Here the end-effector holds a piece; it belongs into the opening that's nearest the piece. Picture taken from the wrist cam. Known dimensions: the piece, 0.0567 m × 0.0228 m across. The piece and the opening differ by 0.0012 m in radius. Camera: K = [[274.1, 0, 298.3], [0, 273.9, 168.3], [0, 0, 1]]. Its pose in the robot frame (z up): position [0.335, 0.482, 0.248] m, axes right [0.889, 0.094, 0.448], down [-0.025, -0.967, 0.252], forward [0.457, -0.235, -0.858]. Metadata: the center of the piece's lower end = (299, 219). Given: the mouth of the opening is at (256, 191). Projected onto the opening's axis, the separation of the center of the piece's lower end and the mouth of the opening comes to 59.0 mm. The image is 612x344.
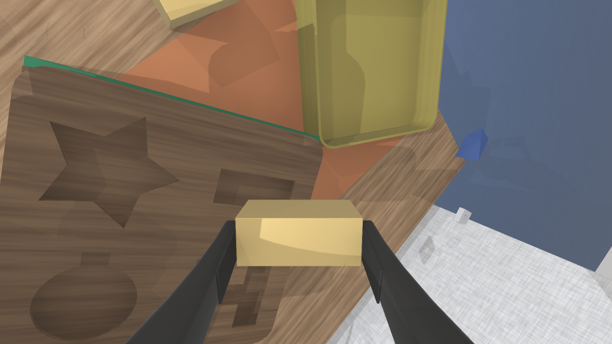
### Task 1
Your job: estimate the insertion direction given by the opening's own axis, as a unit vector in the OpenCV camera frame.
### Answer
[-0.45, -0.25, 0.86]
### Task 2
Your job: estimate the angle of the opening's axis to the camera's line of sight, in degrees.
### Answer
27°
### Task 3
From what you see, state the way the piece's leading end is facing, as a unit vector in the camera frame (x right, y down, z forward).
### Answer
[0.00, -0.14, 0.99]
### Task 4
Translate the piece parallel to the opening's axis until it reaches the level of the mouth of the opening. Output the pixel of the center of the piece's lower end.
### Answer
(263, 187)
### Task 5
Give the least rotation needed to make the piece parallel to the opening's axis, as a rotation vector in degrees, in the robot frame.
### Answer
[6, 27, 0]
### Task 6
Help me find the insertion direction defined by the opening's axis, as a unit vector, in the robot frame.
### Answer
[0.00, 0.00, -1.00]
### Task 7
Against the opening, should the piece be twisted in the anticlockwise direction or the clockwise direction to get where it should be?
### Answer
clockwise
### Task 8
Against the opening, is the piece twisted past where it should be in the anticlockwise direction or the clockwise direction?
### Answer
anticlockwise
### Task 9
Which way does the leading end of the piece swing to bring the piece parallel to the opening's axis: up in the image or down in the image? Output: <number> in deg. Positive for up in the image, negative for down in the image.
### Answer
8
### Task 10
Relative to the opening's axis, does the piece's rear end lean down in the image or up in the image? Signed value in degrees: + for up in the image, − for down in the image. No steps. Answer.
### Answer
8
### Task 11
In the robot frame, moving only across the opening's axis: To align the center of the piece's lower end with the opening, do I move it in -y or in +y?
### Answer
-y
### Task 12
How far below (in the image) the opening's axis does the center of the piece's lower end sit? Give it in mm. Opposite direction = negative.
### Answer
-2.4
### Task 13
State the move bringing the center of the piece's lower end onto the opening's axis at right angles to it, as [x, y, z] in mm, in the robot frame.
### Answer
[-5.4, -3.0, 0.0]
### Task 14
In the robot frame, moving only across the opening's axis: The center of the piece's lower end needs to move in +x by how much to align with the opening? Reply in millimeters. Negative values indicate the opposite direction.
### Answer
-5.4
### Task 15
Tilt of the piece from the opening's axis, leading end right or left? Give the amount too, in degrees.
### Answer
Right, 26°
